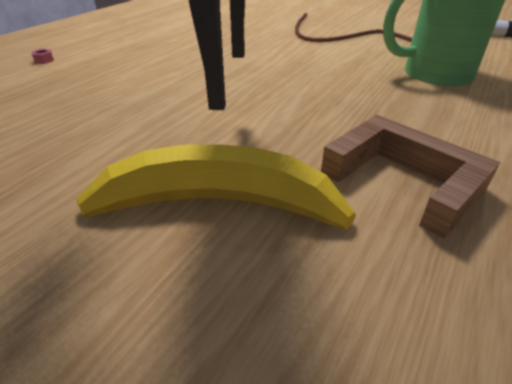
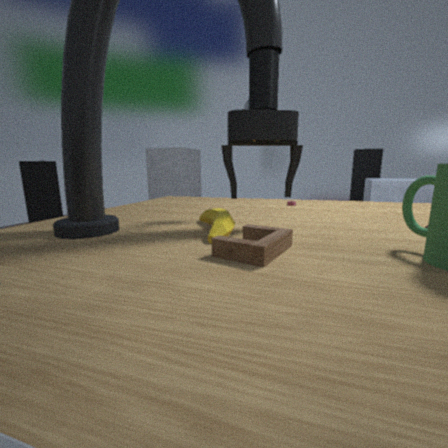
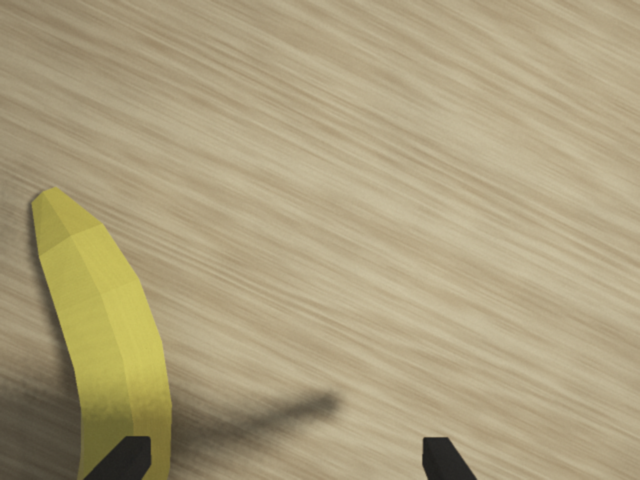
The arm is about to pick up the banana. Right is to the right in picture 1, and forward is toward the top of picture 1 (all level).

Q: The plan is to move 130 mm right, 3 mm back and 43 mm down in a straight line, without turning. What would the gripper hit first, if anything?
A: The U-shaped block
